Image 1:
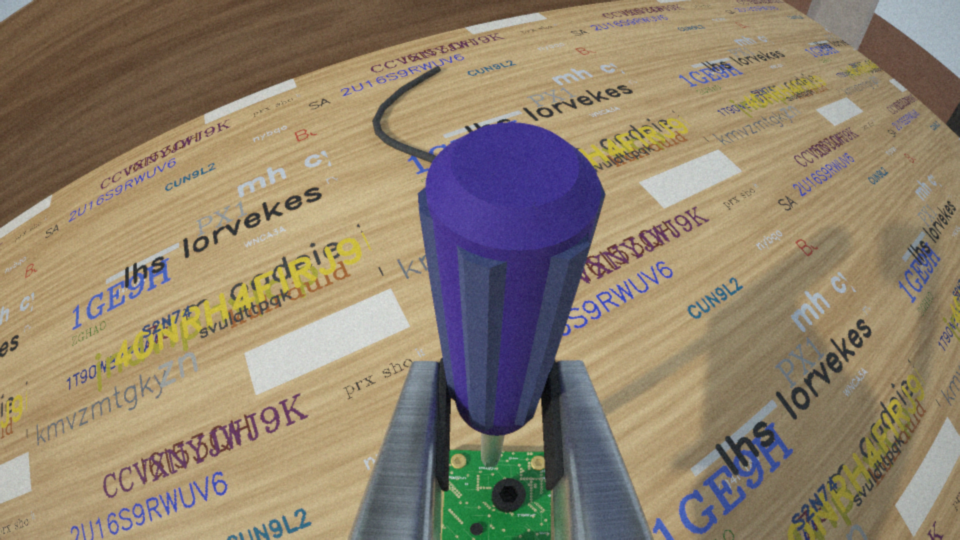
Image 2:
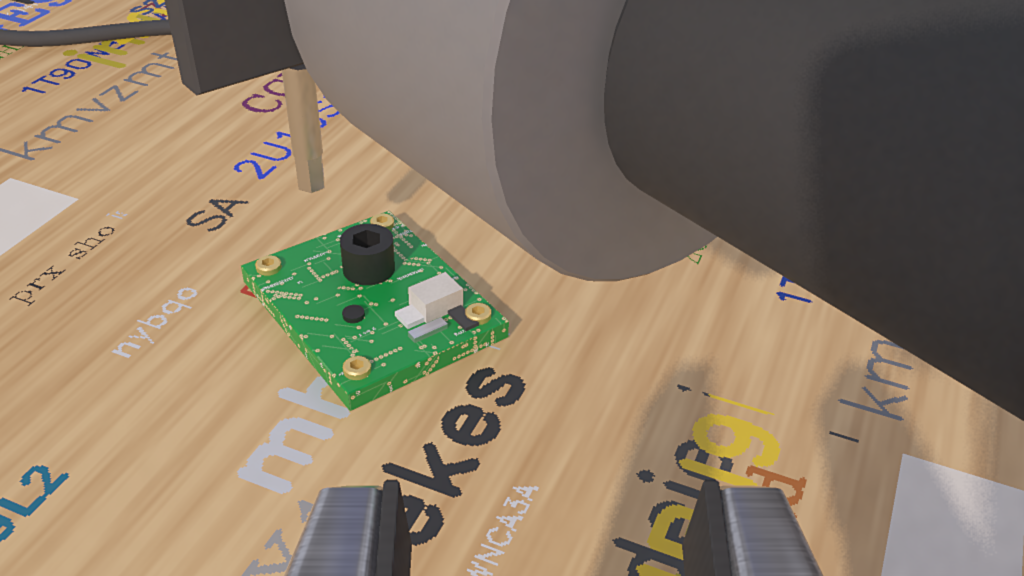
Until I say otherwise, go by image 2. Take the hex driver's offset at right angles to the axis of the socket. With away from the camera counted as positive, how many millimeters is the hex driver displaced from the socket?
7.4 mm
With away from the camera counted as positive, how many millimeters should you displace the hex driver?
-7.4 mm
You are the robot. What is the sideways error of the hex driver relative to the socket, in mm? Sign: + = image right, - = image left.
-12.3 mm
